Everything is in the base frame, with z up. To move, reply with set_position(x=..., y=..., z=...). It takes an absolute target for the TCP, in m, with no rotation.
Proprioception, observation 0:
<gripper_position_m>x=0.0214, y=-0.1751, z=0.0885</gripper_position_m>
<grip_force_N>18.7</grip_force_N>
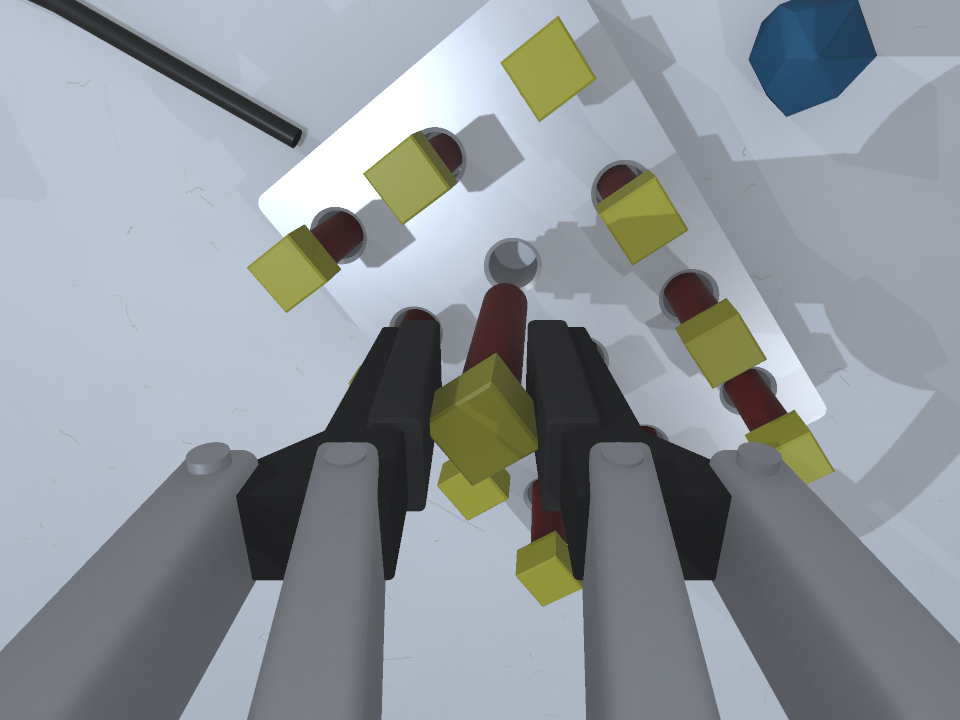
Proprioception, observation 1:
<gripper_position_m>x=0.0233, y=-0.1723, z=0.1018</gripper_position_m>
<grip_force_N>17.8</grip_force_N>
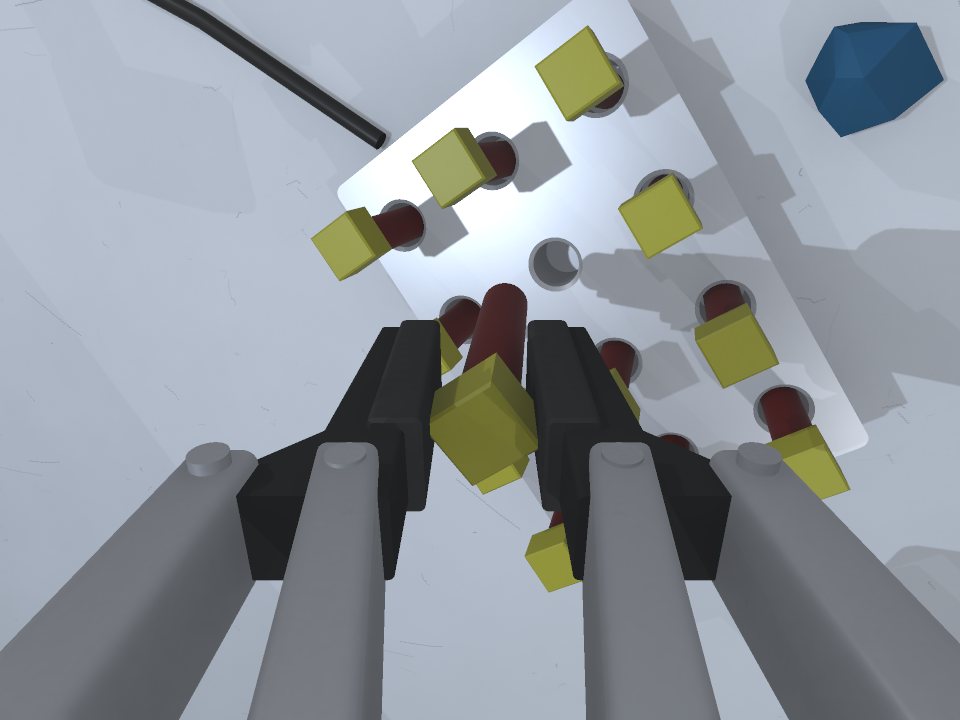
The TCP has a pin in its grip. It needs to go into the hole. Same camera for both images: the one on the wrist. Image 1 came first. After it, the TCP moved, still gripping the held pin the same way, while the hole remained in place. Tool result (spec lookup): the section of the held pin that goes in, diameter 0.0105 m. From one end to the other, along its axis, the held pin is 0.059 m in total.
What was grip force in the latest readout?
17.8 N
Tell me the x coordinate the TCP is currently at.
0.0233 m
